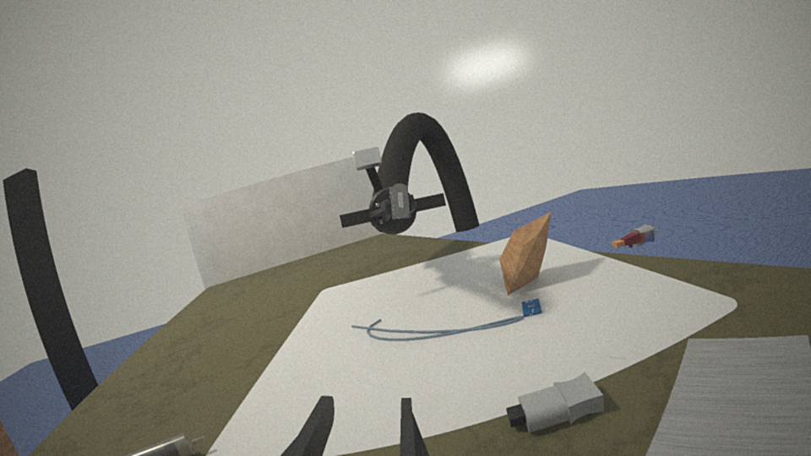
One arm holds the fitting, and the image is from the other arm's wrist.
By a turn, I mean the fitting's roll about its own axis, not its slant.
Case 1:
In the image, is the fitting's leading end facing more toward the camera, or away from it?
Toward
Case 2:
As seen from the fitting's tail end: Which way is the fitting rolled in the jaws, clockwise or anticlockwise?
Anticlockwise
